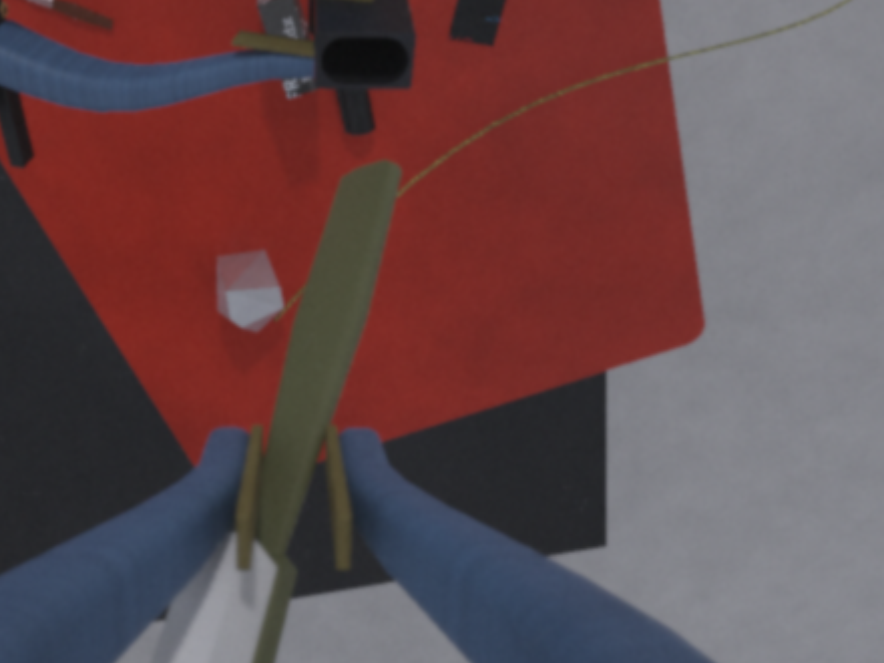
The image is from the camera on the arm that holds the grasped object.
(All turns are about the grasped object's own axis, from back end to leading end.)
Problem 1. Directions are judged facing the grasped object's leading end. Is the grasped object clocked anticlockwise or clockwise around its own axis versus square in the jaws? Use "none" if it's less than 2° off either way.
clockwise

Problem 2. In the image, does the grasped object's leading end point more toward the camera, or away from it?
away
